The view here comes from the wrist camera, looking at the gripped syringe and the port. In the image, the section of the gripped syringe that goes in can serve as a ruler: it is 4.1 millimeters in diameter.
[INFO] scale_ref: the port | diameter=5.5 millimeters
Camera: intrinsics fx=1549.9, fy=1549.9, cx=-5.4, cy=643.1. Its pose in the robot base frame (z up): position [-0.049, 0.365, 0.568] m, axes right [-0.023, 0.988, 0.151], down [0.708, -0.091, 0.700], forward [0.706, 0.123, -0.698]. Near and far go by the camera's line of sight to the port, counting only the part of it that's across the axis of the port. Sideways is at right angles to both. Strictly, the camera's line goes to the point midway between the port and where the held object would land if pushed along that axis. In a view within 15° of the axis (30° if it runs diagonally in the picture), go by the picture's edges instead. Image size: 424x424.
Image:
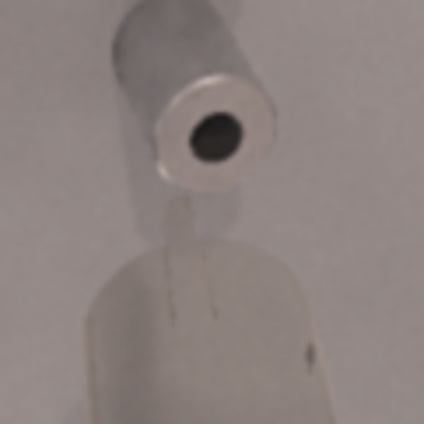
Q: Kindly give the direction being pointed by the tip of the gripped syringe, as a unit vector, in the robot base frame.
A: [-0.03, 0.15, -0.99]

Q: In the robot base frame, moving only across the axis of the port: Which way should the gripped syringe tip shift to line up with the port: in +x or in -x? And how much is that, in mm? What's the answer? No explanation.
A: -x, 2.9 mm

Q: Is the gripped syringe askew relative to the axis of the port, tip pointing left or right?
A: right

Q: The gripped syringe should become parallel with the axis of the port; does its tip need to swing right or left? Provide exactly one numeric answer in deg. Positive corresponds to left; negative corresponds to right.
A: 8.3

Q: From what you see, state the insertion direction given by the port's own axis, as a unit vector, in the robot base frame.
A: [0.00, 0.00, -1.00]

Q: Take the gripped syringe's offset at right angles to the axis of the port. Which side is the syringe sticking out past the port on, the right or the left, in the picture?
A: left

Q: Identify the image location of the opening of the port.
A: (216, 138)

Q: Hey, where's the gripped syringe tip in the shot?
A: (177, 210)

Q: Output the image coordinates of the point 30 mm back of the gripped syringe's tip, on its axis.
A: (206, 402)

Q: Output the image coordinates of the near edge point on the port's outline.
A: (206, 116)

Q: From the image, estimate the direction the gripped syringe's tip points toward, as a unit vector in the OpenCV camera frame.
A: [0.00, -0.73, 0.69]

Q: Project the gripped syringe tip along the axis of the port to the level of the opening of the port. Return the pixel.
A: (158, 168)

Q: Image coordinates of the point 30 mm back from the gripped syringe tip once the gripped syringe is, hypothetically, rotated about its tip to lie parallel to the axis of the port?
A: (261, 392)
